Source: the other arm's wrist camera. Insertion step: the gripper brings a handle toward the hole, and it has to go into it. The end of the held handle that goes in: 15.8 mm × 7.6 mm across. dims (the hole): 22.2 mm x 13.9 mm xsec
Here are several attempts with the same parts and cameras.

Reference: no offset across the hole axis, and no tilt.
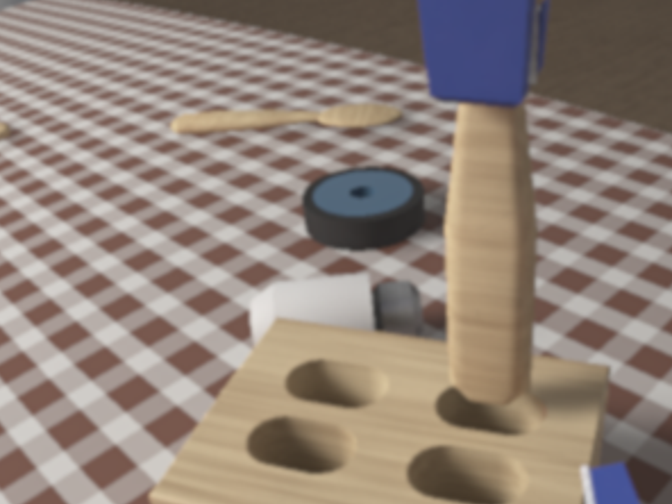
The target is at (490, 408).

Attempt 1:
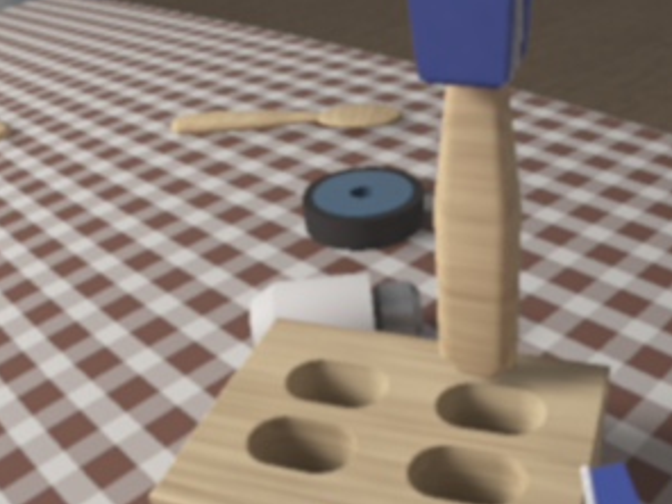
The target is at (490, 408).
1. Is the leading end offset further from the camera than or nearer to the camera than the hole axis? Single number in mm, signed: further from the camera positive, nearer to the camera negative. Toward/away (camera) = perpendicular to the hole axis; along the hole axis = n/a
8
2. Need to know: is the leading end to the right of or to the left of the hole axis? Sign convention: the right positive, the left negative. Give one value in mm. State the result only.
-2
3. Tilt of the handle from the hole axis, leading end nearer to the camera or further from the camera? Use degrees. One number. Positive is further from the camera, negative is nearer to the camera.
0
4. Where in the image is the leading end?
(478, 368)
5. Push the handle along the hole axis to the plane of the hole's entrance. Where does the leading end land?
(478, 381)

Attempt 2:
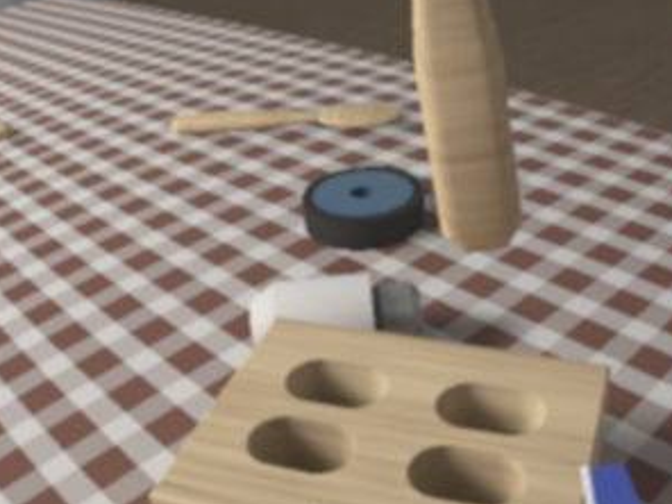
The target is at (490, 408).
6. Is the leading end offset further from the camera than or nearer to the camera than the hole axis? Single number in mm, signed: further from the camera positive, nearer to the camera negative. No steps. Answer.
18
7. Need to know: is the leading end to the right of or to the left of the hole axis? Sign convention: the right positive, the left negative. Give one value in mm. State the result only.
-1
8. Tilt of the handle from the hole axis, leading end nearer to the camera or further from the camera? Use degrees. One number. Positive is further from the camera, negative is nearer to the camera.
-4
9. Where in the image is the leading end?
(485, 245)
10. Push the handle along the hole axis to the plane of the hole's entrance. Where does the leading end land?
(485, 351)

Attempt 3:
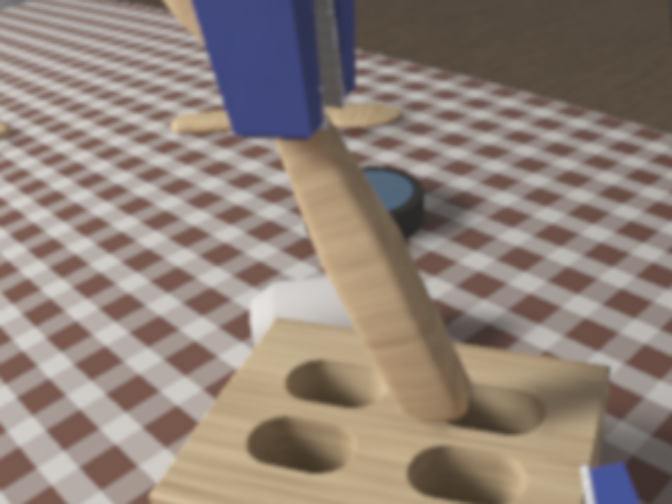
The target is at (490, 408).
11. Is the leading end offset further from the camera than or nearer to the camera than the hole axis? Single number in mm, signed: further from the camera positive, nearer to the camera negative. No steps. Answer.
-4
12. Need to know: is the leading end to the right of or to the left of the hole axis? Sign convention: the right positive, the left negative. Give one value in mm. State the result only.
-9
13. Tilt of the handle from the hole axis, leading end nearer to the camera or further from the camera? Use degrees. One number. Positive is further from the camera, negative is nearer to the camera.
-6
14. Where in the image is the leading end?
(443, 413)
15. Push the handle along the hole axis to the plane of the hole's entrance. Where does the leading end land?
(444, 423)

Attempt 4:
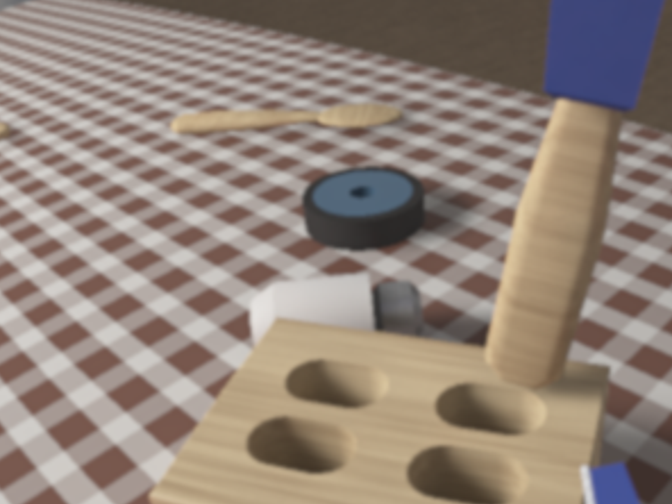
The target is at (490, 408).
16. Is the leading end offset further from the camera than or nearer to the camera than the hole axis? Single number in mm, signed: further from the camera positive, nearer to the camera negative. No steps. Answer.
5
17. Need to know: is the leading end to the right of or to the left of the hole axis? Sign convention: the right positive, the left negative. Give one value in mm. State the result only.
6
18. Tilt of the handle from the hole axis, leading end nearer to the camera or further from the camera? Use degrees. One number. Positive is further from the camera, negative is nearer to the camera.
2
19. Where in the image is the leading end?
(520, 378)
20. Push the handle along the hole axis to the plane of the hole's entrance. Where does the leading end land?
(519, 391)

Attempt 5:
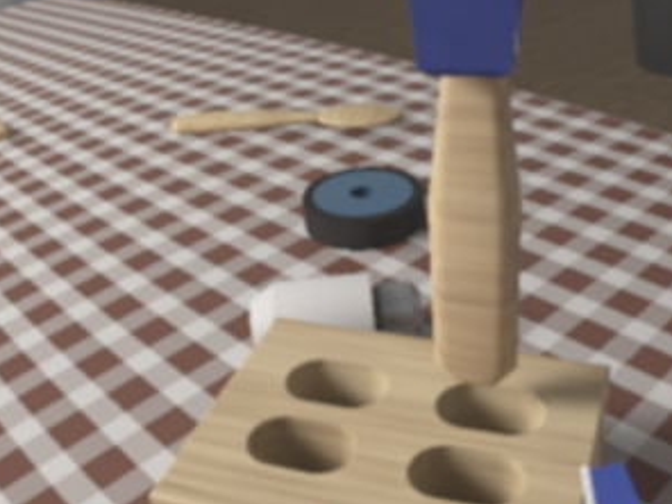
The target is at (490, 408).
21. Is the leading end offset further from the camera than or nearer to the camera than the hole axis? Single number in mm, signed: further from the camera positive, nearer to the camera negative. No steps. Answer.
1
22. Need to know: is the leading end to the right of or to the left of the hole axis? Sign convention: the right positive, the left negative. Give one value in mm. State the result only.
-3
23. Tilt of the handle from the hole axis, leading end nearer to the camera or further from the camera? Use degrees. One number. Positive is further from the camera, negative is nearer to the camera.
0
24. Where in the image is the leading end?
(476, 376)
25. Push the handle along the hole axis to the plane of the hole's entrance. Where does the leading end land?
(476, 406)

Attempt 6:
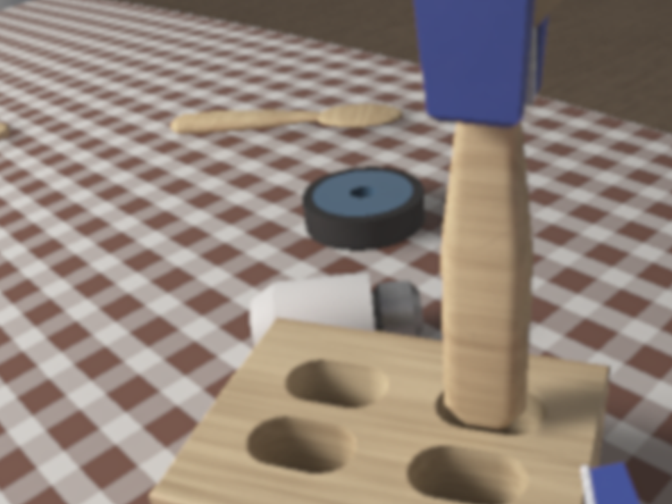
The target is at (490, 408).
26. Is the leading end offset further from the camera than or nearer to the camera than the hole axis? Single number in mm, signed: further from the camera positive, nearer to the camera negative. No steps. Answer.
-3
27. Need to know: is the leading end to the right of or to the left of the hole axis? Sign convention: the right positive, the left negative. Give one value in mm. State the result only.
-1
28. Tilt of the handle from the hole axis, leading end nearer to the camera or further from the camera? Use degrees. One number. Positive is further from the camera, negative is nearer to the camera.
-2
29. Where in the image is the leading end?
(485, 418)
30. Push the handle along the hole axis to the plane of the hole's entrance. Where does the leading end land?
(485, 419)

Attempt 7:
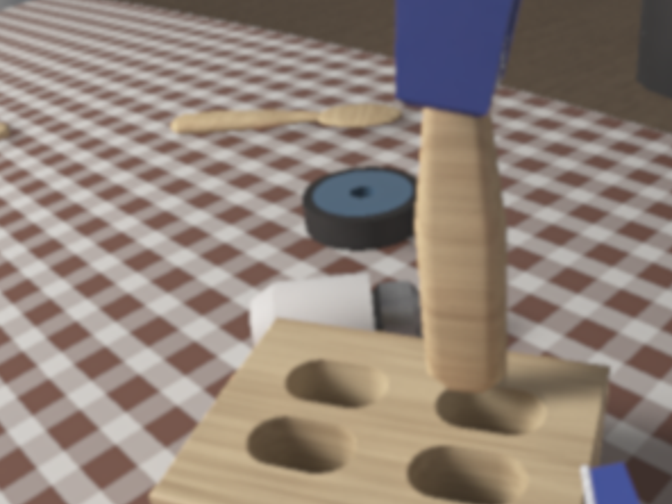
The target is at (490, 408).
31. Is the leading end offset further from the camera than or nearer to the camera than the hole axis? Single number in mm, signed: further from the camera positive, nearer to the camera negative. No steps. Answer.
4
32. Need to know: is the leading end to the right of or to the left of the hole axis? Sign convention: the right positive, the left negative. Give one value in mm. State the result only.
-5
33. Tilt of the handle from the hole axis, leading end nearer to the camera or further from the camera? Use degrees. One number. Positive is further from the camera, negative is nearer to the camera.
3
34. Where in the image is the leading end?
(467, 383)
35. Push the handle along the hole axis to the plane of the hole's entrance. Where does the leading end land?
(467, 394)
